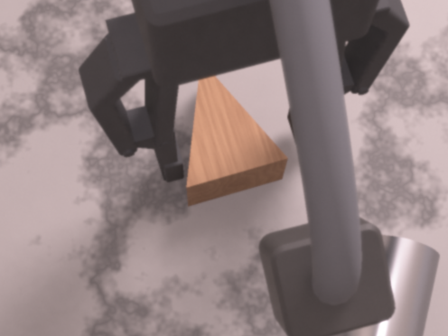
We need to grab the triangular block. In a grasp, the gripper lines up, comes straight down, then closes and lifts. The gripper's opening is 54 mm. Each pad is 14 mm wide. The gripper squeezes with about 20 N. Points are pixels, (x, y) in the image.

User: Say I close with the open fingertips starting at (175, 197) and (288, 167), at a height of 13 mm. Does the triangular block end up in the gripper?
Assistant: Yes
